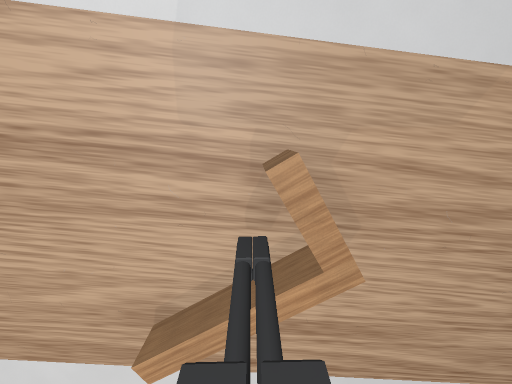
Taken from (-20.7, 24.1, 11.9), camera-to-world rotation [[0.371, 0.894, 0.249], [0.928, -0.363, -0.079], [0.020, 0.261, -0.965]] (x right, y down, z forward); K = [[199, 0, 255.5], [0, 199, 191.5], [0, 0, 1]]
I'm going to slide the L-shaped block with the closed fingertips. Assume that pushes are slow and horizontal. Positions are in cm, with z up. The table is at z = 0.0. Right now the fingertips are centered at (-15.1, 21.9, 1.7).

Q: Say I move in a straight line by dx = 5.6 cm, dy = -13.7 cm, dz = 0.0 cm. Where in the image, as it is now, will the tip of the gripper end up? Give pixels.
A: (101, 379)

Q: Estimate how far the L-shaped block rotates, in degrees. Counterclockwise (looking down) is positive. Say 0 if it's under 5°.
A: 0

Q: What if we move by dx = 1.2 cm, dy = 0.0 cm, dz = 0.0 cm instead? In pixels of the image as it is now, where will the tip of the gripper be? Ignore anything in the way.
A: (260, 263)

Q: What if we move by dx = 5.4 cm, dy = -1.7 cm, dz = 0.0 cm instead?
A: (260, 323)

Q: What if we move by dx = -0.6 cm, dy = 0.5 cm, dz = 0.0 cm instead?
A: (256, 235)
